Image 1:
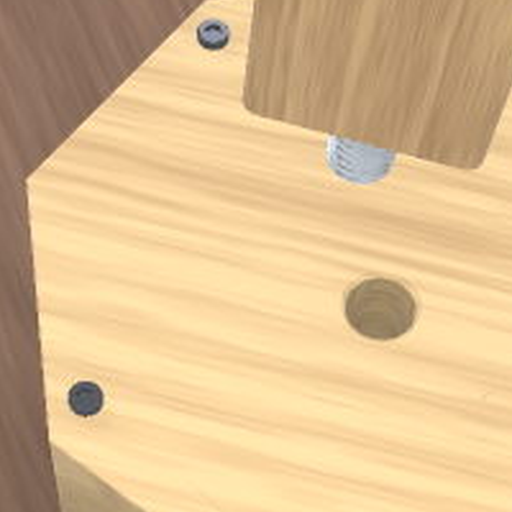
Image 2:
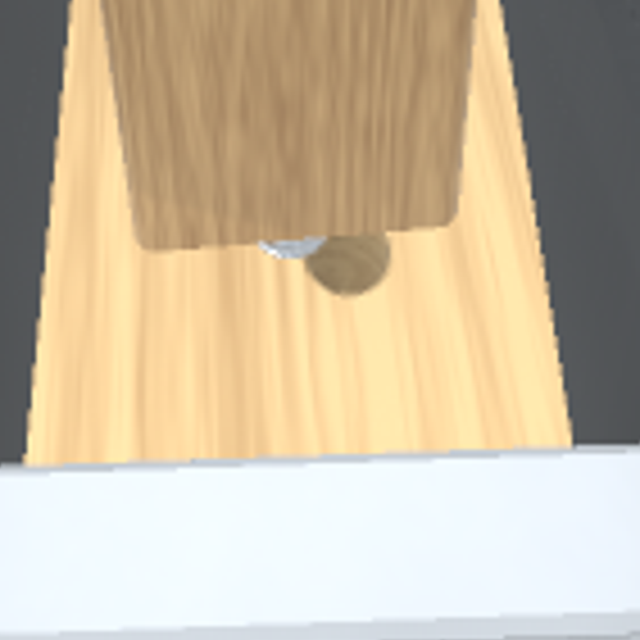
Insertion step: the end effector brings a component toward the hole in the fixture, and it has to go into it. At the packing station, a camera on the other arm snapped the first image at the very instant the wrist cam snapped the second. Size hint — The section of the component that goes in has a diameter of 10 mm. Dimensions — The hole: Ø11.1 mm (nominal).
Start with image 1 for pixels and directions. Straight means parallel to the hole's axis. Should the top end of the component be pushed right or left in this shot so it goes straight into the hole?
Left.

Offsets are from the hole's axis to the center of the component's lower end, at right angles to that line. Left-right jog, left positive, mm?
-8 mm

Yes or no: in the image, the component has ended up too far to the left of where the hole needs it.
Yes

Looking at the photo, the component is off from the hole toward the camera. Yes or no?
No

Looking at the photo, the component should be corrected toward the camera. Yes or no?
Yes
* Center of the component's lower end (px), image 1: [359, 156]
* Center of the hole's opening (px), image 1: [381, 306]
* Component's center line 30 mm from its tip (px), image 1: [396, 7]
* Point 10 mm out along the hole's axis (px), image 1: [390, 270]
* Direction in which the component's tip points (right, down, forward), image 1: [-0.04, 0.34, 0.94]
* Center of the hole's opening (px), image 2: [347, 246]
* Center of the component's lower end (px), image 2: [290, 218]
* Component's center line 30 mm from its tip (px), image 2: [284, 51]
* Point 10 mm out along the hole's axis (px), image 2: [348, 206]
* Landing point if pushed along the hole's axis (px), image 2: [294, 320]
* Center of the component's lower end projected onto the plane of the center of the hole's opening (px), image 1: [341, 252]
